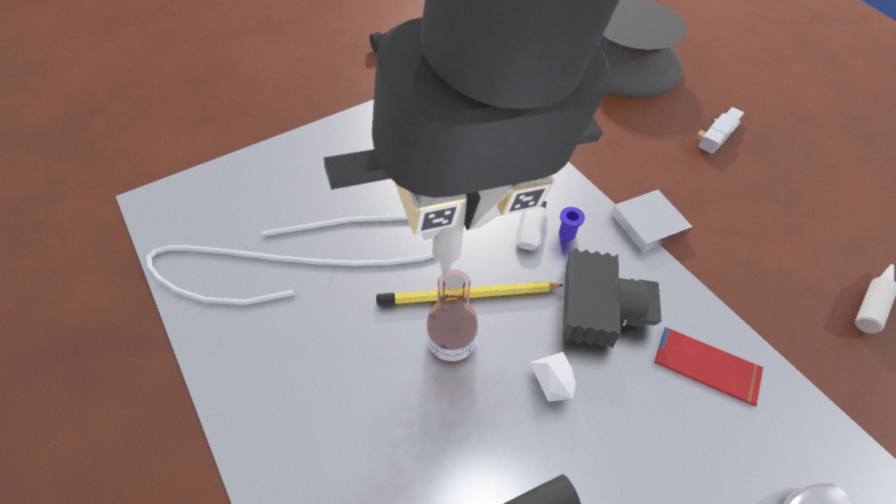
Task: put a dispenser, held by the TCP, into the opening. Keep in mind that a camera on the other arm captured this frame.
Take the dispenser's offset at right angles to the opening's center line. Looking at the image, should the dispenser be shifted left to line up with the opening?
No
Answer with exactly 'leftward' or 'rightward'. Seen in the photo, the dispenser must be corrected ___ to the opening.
rightward
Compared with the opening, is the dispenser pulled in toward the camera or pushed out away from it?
Pushed out
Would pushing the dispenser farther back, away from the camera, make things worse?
Yes
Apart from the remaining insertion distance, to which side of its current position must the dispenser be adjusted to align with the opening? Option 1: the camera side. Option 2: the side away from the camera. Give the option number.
1
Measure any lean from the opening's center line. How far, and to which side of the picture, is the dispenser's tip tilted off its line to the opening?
2° to the left
